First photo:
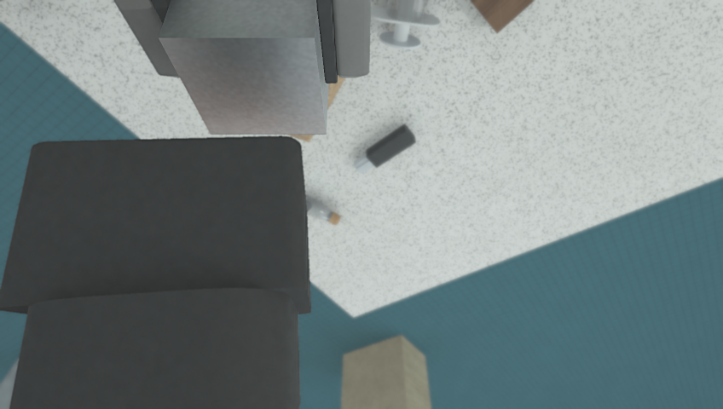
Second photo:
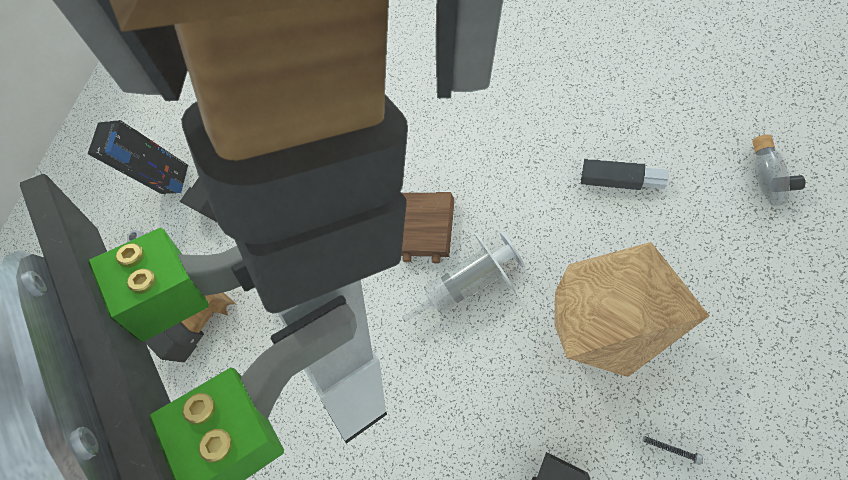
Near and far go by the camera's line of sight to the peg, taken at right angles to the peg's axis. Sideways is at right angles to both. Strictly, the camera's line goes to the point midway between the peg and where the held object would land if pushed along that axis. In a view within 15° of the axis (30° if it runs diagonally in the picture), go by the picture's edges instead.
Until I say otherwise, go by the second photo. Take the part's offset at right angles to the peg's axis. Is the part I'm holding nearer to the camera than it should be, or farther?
It's nearer than it should be.
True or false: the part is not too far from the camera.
True
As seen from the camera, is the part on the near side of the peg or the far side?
near
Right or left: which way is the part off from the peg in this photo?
It's off to the right.
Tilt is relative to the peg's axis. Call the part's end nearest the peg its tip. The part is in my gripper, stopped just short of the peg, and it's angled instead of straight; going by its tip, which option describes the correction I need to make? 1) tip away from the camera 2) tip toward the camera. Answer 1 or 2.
1
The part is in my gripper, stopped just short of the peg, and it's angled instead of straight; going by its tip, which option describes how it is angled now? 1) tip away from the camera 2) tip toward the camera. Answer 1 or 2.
2
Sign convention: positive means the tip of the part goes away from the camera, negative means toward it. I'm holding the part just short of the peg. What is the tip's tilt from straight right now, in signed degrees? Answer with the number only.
-6
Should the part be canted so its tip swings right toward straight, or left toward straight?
Right
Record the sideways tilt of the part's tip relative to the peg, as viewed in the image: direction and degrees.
Left, 7°
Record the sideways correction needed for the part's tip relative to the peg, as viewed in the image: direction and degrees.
Right, 7°
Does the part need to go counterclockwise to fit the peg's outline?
Yes
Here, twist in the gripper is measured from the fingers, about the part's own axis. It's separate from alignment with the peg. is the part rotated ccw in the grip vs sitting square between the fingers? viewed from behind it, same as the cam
yes
